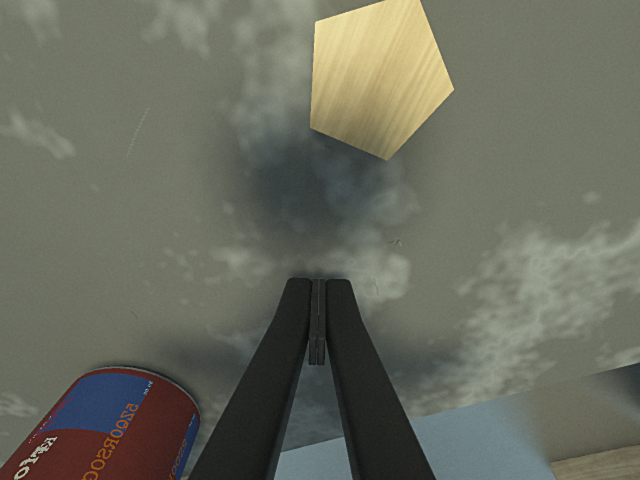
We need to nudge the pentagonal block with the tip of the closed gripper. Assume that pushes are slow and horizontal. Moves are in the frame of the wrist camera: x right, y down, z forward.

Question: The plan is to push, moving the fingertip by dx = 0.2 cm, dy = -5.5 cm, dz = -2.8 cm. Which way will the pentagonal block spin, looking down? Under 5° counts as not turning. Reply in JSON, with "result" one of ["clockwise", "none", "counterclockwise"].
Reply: {"result": "clockwise"}

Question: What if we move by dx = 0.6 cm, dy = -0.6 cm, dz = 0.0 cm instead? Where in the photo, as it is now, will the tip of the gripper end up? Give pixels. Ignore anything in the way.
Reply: [335, 274]

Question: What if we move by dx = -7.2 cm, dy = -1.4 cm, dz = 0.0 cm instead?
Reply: [126, 252]
